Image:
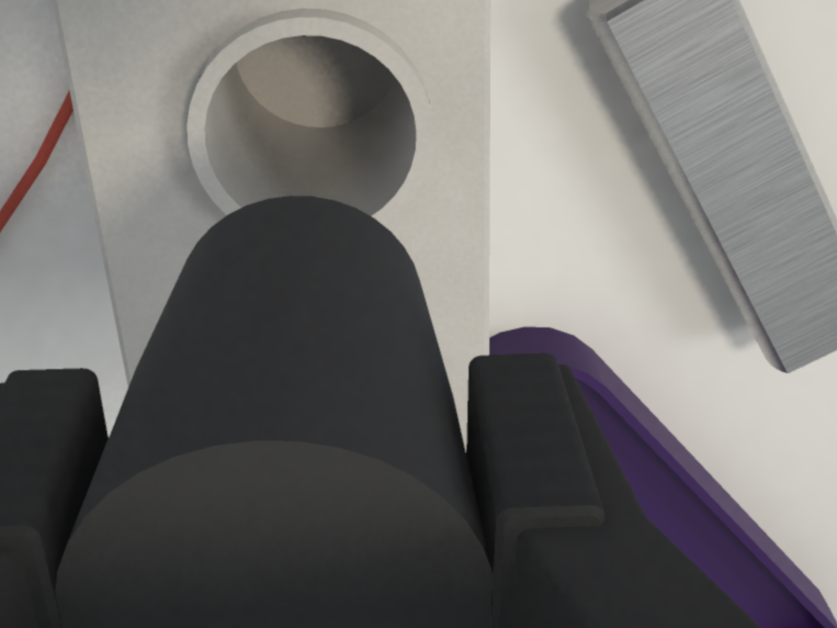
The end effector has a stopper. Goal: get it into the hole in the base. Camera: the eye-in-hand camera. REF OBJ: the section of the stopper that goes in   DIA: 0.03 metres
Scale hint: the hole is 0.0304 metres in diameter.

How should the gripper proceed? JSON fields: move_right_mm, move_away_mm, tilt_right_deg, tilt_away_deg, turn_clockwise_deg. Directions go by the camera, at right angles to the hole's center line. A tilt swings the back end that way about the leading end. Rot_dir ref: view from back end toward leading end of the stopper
{"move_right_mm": -0.4, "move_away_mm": -2.1, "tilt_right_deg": 0, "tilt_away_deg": 0, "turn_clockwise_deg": 0}
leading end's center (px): [301, 306]
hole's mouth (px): [311, 138]
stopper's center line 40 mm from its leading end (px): [280, 580]
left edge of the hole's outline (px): [204, 129]
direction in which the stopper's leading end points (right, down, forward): [-0.03, -0.48, 0.88]
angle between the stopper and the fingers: 0°
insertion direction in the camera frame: [-0.03, -0.48, 0.88]
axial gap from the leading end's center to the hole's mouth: 43.0 mm
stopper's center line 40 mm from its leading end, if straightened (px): [280, 580]
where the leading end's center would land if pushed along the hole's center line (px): [312, 152]
